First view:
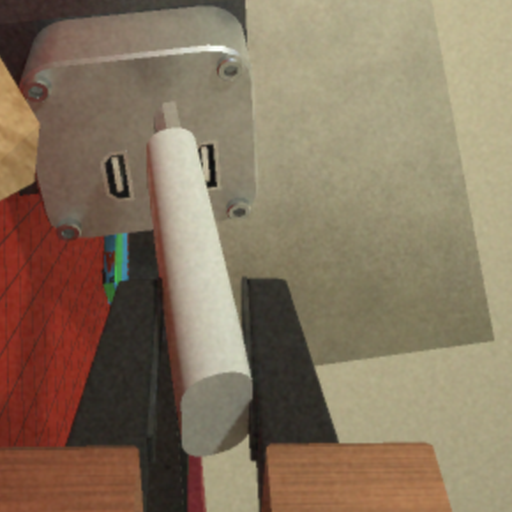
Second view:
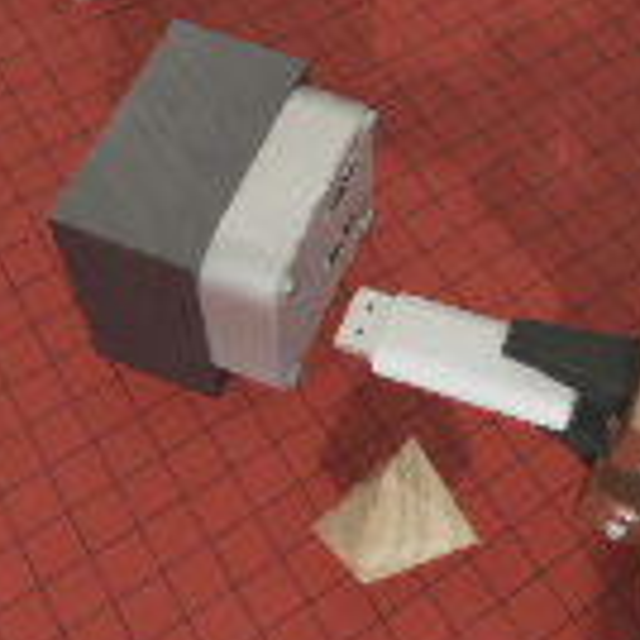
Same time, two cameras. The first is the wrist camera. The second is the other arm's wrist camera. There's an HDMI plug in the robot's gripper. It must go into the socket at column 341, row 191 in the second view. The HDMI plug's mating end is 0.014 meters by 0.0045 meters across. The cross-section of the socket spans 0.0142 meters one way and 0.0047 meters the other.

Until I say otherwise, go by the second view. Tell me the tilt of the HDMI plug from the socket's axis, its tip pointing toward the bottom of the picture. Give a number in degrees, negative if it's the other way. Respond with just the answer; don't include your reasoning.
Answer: 3
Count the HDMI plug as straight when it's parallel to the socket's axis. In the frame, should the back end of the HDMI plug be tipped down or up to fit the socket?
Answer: down
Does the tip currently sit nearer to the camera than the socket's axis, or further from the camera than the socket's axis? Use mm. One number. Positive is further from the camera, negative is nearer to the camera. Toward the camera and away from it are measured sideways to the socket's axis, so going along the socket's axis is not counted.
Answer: -4.1
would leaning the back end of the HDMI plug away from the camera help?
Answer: yes
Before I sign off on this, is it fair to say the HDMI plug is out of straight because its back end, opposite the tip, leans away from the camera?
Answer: No
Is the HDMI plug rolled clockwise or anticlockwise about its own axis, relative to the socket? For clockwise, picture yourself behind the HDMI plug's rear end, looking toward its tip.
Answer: clockwise
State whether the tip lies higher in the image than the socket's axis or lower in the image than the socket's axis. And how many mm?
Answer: lower, 25.3 mm
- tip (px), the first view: (164, 128)
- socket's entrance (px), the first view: (205, 166)
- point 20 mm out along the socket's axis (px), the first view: (213, 242)
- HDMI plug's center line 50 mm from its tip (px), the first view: (216, 410)
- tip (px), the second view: (347, 319)
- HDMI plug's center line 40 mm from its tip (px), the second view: (526, 374)
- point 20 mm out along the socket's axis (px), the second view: (425, 221)
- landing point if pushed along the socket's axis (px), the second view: (297, 301)
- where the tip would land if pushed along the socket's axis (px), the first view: (163, 90)
